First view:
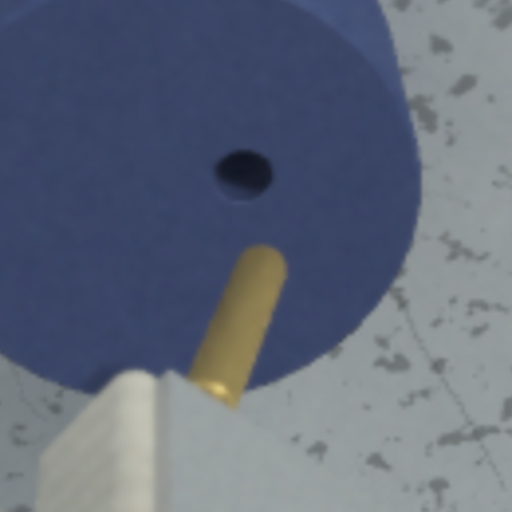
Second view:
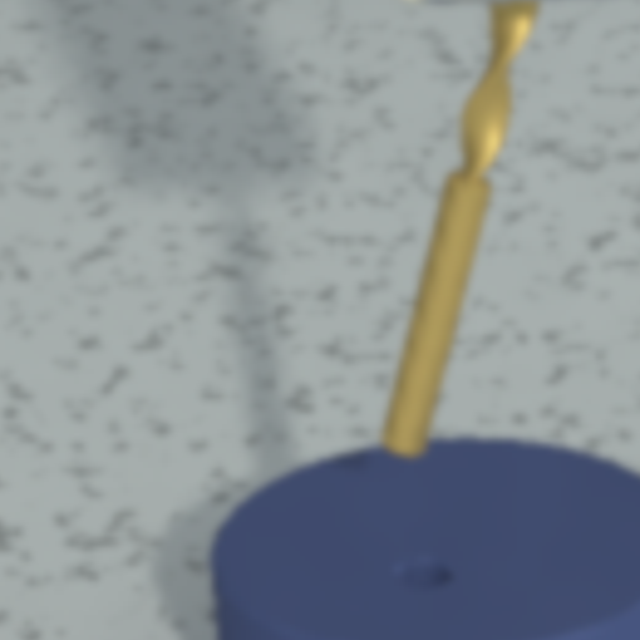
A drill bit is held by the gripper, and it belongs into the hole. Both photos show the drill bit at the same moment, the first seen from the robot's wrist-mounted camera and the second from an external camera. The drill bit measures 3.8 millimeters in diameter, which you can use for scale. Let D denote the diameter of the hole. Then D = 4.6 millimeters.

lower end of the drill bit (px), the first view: (262, 266)
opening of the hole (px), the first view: (243, 177)
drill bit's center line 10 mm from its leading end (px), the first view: (239, 322)
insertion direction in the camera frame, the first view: [-0.02, -0.63, 0.78]
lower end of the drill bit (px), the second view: (401, 448)
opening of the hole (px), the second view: (423, 573)
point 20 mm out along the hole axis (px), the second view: (409, 347)
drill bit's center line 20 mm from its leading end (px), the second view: (460, 217)
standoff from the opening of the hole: 11.3 mm
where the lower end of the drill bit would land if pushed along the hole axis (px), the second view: (409, 574)
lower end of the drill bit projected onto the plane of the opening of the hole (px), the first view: (253, 185)

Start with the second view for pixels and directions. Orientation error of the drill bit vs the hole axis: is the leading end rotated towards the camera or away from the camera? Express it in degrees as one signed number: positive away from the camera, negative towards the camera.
-1

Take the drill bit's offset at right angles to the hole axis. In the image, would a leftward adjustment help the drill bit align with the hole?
No

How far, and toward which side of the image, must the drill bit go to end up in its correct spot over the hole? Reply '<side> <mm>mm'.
right 1.1mm

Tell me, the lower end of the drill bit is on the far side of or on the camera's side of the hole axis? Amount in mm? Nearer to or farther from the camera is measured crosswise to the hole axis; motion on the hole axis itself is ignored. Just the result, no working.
0.0 mm

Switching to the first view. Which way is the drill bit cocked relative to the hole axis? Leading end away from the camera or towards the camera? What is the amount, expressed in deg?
12 degrees away

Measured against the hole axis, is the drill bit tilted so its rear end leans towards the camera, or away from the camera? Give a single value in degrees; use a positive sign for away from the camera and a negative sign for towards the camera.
-12
